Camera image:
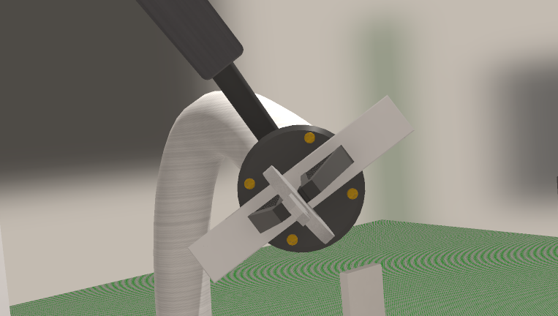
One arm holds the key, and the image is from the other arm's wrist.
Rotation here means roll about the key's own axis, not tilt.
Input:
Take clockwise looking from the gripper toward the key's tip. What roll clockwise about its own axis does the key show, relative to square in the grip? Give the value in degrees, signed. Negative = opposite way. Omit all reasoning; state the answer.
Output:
+4
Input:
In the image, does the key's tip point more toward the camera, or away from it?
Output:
toward
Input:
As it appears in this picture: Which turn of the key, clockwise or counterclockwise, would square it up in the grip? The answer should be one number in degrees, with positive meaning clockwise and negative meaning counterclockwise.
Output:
+4
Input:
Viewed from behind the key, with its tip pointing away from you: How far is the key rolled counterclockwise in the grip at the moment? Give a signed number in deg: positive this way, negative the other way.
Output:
-4
